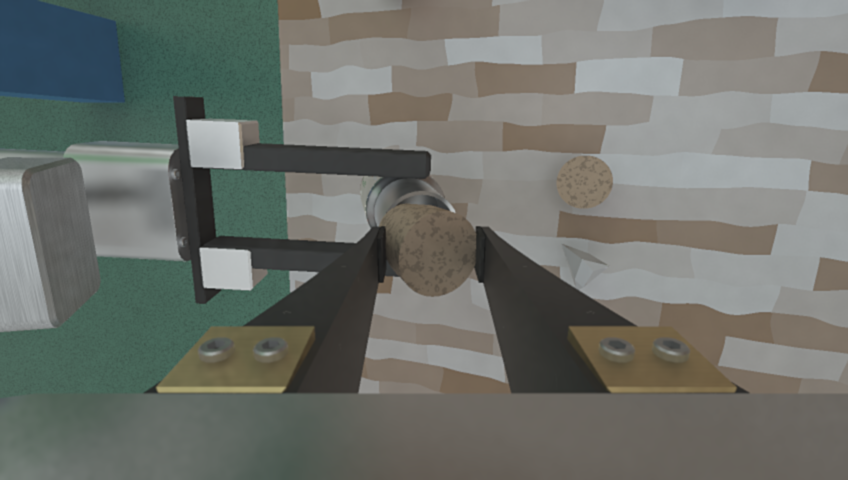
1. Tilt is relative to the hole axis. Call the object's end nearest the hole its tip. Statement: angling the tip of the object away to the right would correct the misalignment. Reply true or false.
true

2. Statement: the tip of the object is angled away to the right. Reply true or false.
false

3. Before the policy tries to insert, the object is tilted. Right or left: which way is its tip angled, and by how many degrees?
Left, 14 degrees

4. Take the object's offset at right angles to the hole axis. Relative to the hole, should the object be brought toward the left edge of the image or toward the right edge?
It should be brought toward the right edge.
